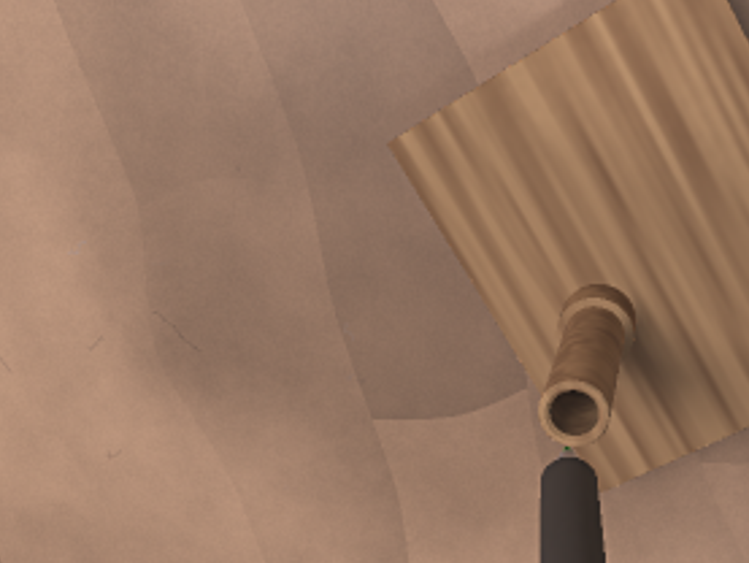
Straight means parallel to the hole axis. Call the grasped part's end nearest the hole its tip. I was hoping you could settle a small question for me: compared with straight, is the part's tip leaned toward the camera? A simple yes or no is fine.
No
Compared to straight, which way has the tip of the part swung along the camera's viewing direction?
Away from the camera
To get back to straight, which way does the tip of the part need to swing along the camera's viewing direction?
Toward the camera
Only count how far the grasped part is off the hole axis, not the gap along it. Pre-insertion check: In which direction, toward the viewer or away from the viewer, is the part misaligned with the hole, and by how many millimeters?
Toward the viewer, 5 mm
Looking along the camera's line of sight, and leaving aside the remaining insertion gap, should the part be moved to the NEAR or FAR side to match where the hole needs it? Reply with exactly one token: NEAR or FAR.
FAR
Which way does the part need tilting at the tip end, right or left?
Right
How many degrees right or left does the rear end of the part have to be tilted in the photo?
7° left.
